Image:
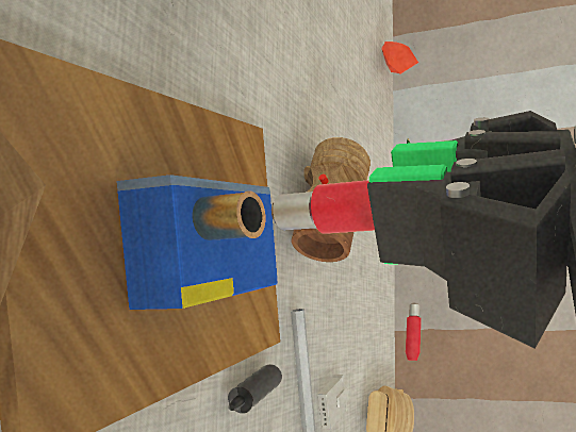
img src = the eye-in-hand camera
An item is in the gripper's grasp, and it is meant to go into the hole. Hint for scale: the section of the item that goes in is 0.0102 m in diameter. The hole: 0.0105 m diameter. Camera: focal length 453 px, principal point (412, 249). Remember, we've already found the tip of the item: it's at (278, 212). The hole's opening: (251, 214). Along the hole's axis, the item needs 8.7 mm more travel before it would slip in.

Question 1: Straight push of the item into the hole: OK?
Yes. It's lined up and straight, so slide it straight in.
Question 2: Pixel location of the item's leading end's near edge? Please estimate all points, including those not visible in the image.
(271, 213)
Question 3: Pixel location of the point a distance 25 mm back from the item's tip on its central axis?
(359, 206)
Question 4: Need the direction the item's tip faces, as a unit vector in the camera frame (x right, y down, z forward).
[-0.97, 0.05, 0.26]
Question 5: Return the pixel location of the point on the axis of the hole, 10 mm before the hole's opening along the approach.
(282, 212)
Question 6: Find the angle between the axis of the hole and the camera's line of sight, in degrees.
56°
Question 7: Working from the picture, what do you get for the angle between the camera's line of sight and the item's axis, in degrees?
59°
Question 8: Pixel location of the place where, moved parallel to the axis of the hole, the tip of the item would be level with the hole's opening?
(251, 214)
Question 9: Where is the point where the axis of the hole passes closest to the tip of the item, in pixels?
(278, 212)
